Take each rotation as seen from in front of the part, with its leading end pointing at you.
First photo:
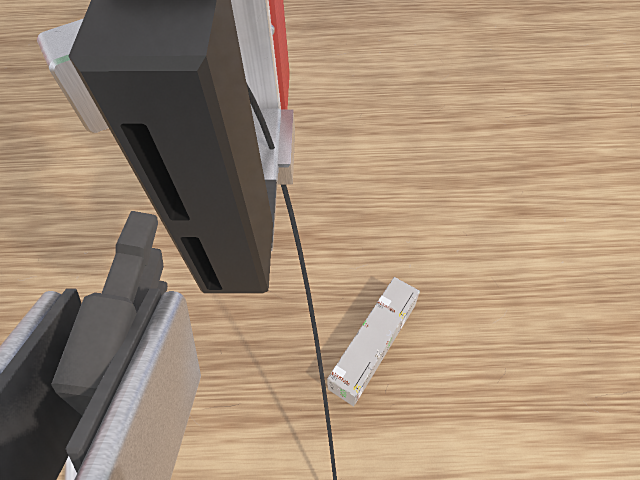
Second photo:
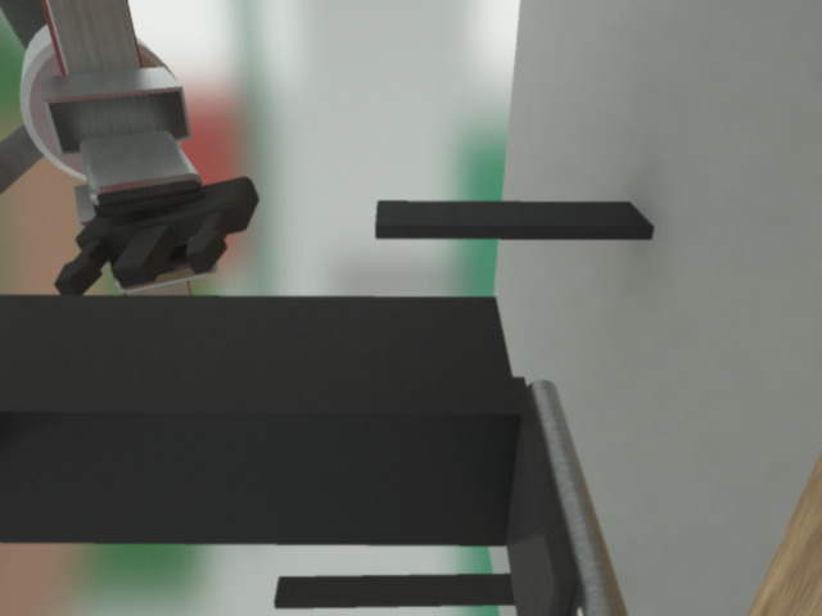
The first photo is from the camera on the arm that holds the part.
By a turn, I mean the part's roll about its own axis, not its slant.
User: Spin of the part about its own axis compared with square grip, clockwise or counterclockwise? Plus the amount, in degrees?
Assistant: Counterclockwise, 12.8 degrees
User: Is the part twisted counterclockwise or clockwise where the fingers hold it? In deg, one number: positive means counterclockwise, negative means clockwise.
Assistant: 12.8
